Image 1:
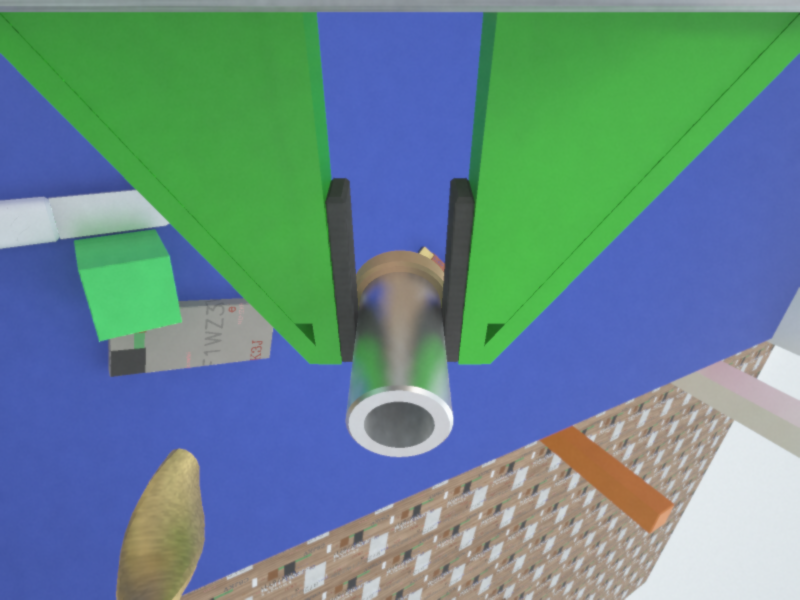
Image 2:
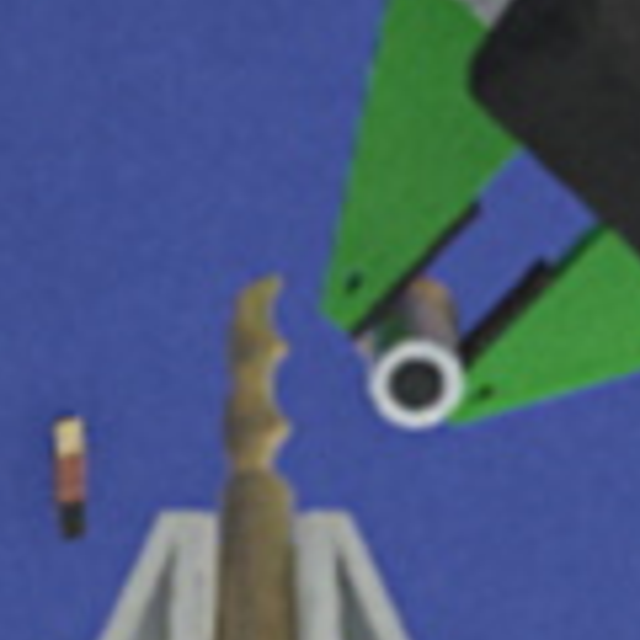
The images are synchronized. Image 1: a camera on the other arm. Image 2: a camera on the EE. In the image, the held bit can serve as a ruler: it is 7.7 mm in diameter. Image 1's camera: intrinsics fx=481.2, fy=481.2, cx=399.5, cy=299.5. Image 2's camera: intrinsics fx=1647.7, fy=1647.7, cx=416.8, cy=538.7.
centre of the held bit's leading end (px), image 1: (183, 466)
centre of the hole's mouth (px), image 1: (399, 425)
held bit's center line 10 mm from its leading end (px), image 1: (160, 558)
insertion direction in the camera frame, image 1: [0.00, -0.59, 0.81]
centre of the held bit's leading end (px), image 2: (257, 294)
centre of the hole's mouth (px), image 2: (416, 384)
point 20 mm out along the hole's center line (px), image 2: (425, 441)
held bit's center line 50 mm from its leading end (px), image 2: (256, 502)
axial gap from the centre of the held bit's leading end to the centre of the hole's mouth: 3 mm
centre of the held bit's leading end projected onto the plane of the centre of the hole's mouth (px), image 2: (257, 287)
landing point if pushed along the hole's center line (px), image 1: (192, 445)
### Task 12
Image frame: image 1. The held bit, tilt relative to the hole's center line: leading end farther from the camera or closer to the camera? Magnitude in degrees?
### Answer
closer, 3 degrees
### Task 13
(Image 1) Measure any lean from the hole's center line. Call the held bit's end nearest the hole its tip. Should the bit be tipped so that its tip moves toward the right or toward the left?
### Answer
Its tip should move toward the right.
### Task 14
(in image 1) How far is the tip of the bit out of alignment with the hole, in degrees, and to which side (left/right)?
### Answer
7 degrees, left
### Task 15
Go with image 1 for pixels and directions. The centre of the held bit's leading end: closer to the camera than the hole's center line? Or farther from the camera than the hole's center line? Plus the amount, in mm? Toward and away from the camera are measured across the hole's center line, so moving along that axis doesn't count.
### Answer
farther, 10 mm
